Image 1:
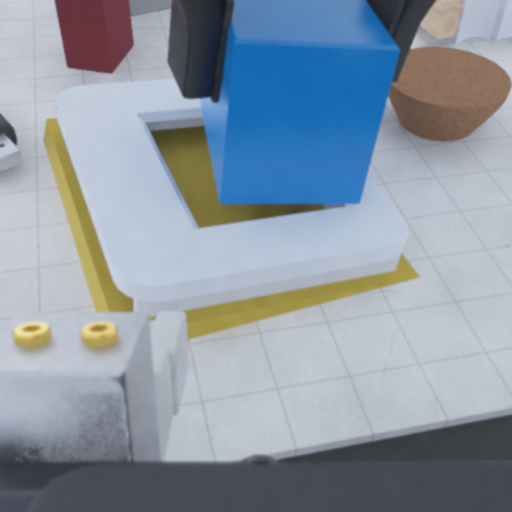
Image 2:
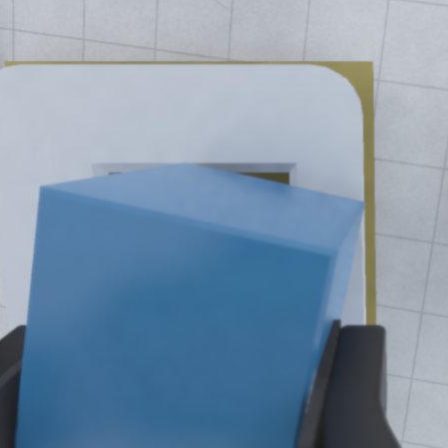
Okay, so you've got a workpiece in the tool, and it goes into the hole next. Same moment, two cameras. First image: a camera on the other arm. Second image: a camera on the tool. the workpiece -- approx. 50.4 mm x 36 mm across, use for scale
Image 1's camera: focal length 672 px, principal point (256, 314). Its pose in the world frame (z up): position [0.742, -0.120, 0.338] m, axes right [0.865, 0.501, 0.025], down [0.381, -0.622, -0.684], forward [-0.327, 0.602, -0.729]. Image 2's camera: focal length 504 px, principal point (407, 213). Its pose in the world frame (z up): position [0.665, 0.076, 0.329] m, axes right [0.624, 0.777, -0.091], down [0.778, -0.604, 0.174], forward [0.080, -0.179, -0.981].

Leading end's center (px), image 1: (273, 151)
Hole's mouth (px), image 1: (235, 157)
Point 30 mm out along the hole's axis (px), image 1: (246, 49)
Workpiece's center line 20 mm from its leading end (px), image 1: (283, 82)
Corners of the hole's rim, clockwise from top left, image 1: (144, 116), (262, 105), (335, 203), (199, 222)
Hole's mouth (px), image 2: (203, 295)
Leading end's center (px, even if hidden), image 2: (256, 300)
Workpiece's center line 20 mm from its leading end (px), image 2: (220, 340)
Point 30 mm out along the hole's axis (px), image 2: (124, 363)
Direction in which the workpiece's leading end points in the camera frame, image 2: [0.00, -0.17, 0.99]
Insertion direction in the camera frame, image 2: [0.00, -0.17, 0.98]
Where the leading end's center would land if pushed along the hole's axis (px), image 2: (257, 298)
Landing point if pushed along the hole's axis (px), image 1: (273, 154)
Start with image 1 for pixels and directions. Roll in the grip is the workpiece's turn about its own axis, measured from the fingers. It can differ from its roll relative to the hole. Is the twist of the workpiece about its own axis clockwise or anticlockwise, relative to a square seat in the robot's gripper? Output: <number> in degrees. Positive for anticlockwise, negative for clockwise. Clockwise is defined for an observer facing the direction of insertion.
-12
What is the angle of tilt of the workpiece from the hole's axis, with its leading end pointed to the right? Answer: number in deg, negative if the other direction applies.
0
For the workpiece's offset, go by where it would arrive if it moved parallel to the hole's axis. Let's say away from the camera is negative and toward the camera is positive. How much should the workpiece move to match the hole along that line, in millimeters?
+4 mm
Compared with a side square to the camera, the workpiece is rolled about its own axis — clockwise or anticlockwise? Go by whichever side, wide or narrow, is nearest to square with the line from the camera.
Anticlockwise
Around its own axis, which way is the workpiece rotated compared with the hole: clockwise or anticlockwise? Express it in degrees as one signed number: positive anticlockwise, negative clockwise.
-12
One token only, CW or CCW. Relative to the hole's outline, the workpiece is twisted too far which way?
CW
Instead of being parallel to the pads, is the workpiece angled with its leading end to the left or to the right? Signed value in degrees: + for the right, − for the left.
0
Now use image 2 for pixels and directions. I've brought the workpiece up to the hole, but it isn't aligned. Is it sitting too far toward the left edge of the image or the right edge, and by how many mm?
The right edge, 11 mm
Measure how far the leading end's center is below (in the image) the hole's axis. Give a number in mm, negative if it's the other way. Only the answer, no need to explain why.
1
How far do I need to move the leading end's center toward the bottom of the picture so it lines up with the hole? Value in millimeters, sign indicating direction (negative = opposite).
-1
